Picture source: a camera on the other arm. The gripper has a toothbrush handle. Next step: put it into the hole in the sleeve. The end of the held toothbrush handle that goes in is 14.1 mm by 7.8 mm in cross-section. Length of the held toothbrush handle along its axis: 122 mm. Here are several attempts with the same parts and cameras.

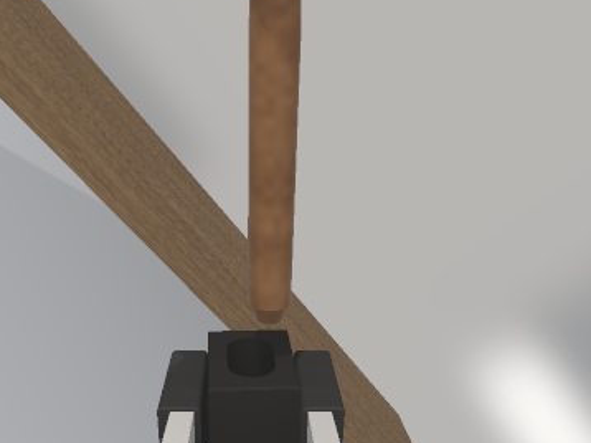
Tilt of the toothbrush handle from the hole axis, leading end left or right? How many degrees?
0°
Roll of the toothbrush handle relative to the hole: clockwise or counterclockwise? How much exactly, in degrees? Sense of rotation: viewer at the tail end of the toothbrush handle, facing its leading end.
2° clockwise
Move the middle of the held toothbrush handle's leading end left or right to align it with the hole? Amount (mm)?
3 mm left
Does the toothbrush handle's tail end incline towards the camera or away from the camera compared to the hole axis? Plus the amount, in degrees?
1° away
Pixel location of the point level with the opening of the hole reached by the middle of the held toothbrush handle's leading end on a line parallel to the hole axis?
[267, 346]

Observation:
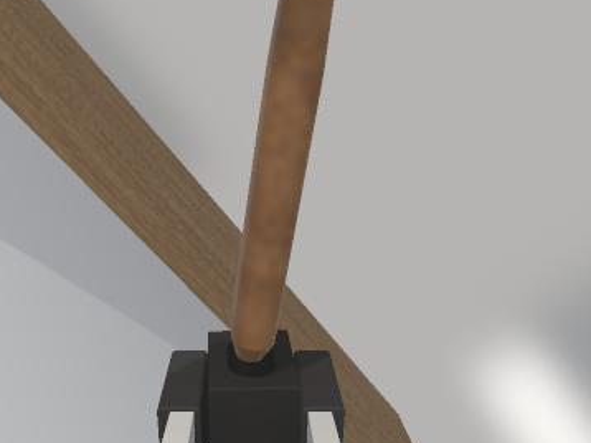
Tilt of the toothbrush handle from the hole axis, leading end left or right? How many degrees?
8° left
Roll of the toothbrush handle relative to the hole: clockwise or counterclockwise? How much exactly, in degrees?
0°
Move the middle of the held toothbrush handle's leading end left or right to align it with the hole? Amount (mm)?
0 mm
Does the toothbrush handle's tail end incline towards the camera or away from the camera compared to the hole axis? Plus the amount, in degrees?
0°
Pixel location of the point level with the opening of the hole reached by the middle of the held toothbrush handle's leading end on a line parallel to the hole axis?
[248, 363]

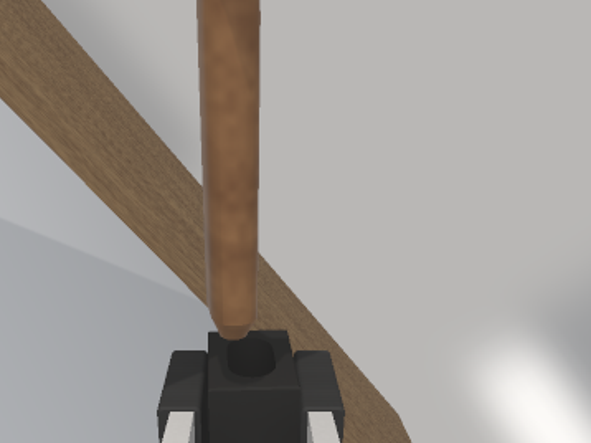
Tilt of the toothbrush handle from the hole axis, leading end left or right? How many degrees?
0°
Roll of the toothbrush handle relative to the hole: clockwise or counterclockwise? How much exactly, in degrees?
7° counterclockwise
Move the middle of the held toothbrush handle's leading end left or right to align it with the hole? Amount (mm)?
3 mm right
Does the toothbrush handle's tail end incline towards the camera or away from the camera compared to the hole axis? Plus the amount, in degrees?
0°
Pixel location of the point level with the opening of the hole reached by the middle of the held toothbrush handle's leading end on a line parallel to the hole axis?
[232, 373]

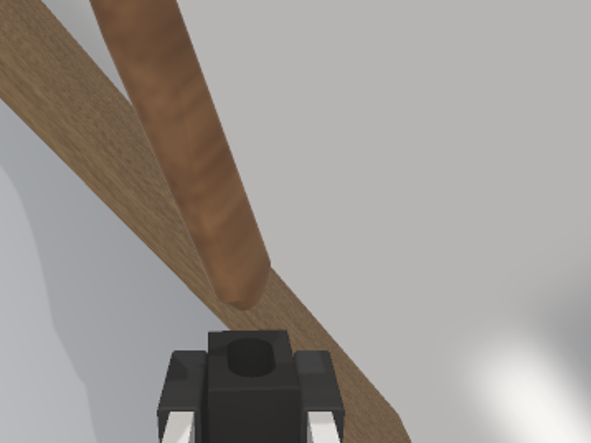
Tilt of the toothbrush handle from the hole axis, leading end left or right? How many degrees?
19° right
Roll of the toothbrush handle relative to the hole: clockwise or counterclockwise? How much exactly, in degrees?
30° clockwise
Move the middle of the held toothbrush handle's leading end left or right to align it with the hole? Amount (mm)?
0 mm
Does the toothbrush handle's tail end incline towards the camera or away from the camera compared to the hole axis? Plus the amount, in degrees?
7° towards
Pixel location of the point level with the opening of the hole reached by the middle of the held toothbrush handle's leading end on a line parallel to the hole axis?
[250, 350]

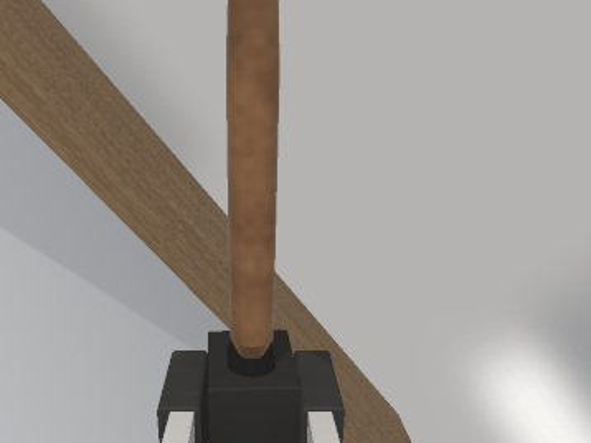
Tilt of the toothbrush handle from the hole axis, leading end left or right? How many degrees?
0°
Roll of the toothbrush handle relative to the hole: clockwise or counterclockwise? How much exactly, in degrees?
0°
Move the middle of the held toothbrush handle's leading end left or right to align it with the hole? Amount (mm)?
0 mm
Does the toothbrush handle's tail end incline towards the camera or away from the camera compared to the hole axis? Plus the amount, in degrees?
0°
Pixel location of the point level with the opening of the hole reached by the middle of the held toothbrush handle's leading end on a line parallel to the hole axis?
[250, 356]

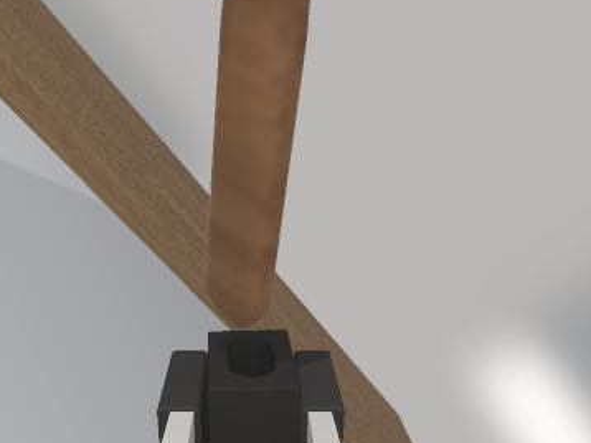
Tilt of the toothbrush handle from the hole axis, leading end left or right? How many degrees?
5° left
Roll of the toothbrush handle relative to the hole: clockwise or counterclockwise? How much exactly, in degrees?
37° counterclockwise
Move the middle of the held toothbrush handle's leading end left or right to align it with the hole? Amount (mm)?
3 mm right
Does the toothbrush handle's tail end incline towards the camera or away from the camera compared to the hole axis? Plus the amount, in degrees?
9° towards
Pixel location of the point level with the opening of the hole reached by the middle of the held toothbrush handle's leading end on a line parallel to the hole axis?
[235, 356]

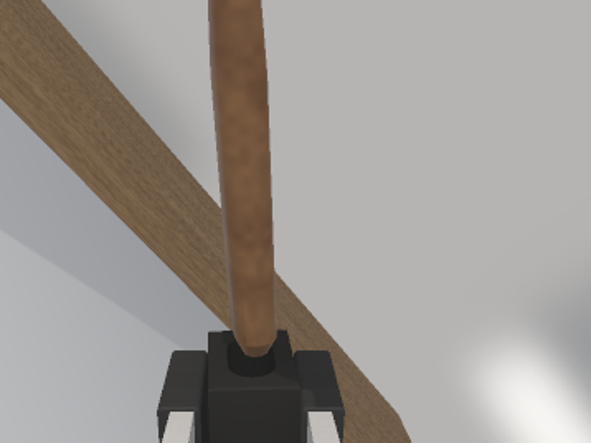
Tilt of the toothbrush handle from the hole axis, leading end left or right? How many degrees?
3° right
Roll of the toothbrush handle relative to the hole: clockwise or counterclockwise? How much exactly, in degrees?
6° counterclockwise
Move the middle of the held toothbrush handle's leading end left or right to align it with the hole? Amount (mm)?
1 mm left
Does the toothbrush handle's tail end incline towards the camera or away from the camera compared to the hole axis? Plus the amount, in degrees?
3° towards
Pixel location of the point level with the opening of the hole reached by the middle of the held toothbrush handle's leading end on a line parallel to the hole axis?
[254, 350]

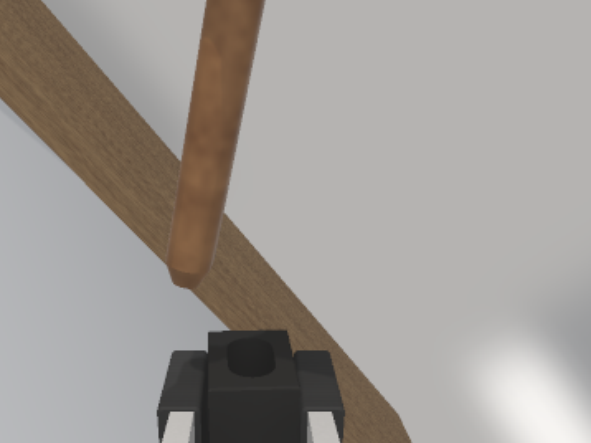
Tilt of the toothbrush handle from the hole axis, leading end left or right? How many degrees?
12° left
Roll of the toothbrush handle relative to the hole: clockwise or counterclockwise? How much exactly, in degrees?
7° clockwise
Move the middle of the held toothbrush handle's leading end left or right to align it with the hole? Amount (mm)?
11 mm right
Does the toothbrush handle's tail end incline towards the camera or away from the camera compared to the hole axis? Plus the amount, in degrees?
0°
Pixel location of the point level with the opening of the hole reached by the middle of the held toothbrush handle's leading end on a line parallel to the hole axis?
[191, 358]
